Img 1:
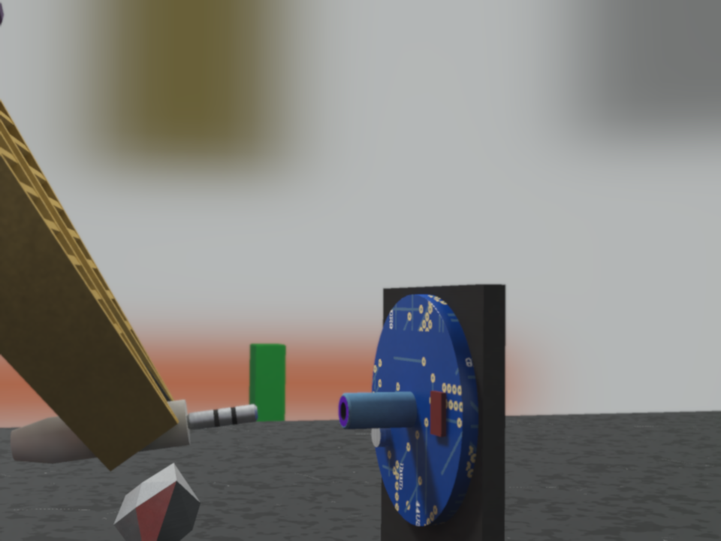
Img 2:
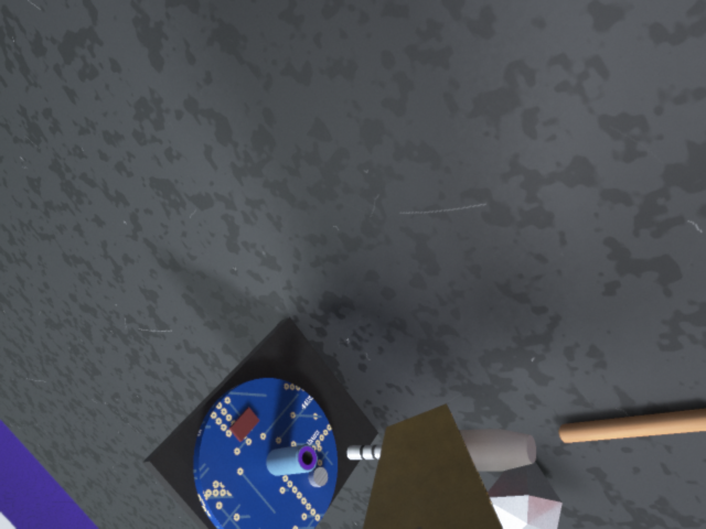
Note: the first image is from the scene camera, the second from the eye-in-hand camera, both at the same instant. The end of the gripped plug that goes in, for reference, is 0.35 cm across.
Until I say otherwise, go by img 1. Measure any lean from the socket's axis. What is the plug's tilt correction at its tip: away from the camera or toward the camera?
The tip needs 14° away from the camera.
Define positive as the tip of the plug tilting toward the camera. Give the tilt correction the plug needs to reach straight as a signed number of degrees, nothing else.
-14
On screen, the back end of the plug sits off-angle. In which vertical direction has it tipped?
Down
